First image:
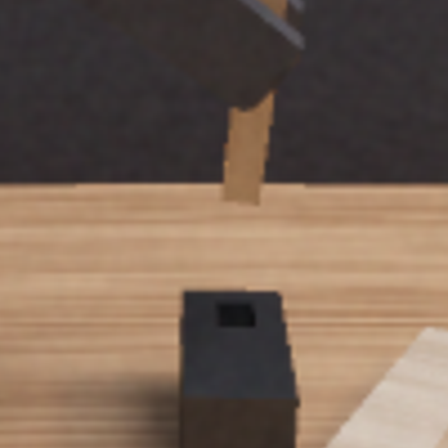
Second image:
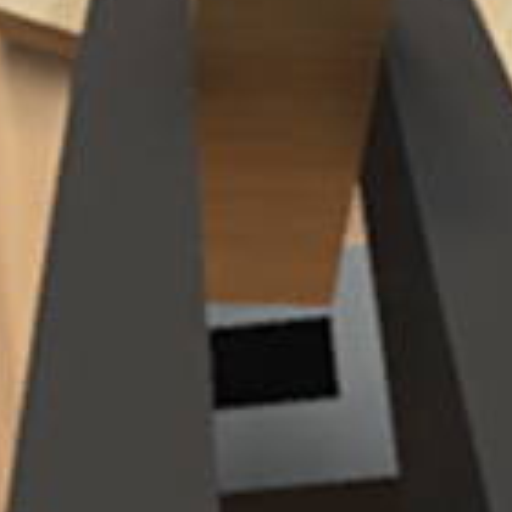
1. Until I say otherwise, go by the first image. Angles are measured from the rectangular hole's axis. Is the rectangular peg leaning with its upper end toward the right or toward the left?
Its upper end is leaning toward the right.
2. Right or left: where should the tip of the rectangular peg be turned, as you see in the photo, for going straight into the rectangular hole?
right
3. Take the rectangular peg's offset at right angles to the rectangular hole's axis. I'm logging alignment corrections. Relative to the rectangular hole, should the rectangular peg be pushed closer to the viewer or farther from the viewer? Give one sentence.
It should be pushed farther from the viewer.
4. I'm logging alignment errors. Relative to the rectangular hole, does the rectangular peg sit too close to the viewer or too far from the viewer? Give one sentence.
It sits too close to the viewer.
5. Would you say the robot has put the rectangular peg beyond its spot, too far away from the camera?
No
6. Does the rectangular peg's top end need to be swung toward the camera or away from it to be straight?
The top end needs to be swung away from the camera.
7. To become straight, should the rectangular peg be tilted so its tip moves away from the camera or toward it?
It should be tilted so its tip moves toward the camera.
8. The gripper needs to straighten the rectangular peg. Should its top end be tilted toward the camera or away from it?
away
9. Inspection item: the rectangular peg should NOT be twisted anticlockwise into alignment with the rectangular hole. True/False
False
